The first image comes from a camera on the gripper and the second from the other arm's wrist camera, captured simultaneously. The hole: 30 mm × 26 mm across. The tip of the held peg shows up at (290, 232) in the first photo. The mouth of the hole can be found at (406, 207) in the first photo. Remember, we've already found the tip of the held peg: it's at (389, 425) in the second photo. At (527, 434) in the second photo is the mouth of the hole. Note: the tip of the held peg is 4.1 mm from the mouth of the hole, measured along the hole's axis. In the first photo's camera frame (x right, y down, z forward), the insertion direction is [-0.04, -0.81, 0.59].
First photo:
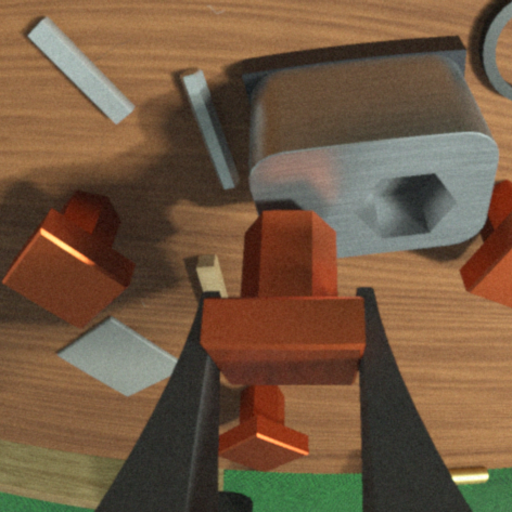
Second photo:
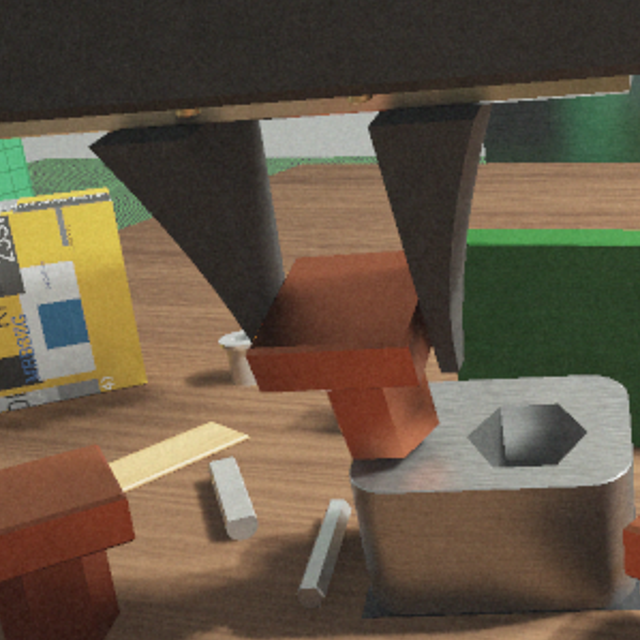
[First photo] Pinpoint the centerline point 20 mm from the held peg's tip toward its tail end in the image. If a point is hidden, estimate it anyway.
(288, 297)
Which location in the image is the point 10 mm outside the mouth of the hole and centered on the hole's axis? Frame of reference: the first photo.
(413, 235)
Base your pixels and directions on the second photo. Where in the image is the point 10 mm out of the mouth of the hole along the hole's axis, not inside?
(524, 400)
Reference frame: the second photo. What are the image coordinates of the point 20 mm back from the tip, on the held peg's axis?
(368, 363)
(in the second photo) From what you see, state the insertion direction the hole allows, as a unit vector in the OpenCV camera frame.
[0.06, 0.88, 0.48]
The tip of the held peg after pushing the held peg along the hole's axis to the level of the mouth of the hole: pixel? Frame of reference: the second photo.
(391, 439)
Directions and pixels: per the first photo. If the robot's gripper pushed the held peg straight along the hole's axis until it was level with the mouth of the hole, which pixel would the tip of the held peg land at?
(289, 221)
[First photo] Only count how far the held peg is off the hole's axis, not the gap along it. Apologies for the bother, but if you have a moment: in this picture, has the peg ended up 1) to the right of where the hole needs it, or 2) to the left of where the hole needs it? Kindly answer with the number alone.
2
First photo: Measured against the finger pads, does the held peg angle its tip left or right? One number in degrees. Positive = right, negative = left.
1
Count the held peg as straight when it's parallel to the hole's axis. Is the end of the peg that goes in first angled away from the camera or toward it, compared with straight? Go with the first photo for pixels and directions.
toward
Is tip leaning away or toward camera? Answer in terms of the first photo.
toward
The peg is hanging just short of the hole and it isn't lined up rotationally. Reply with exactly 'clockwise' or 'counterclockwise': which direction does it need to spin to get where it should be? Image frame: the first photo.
counterclockwise
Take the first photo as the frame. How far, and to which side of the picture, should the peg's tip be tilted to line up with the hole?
5° to the left
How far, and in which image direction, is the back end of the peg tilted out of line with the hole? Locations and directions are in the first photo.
5° to the left
